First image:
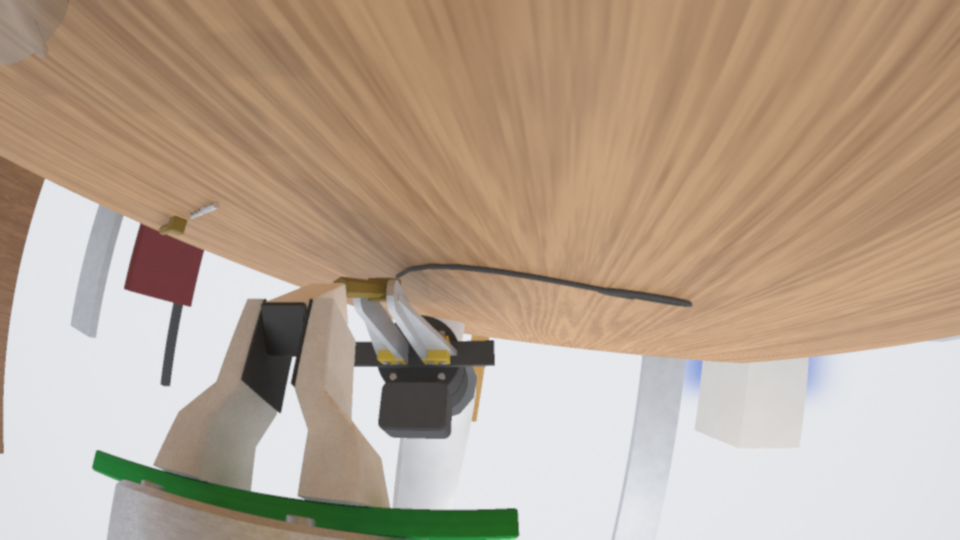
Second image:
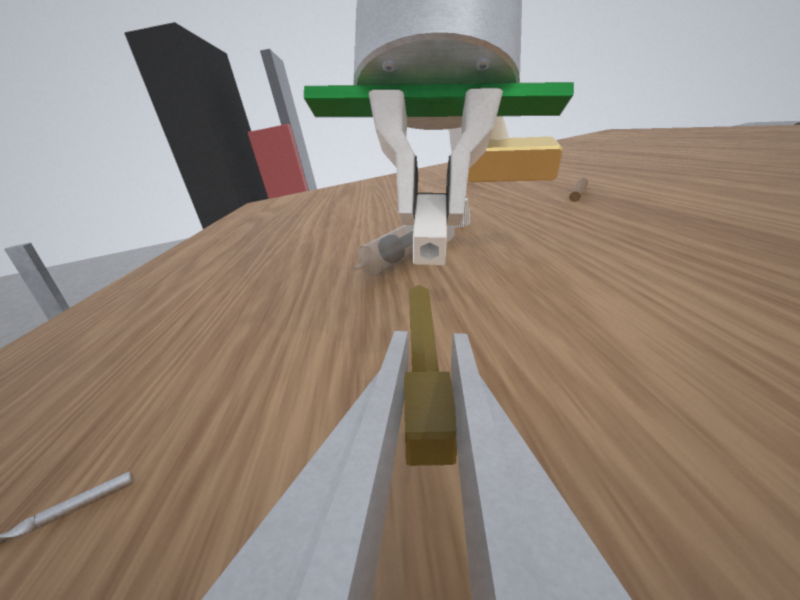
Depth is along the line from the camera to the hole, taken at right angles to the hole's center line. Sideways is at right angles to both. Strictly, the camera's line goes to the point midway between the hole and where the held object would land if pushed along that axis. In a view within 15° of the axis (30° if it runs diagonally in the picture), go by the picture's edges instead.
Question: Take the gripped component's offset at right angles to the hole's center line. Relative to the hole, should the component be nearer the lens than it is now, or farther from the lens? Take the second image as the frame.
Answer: Nearer
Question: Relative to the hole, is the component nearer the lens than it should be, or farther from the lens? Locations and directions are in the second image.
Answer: Farther
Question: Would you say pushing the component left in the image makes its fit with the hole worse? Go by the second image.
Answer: Yes
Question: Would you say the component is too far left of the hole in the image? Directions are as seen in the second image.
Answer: Yes
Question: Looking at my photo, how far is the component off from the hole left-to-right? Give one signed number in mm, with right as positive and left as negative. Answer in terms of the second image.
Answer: -3 mm
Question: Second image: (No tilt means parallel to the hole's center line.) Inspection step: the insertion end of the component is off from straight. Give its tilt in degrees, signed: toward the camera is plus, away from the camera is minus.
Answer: -11°
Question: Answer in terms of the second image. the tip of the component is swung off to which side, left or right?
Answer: left
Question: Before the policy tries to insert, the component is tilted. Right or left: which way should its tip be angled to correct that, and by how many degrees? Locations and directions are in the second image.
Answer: Right, 5 degrees
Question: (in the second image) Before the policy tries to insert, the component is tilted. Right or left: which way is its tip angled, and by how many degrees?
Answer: Left, 5 degrees
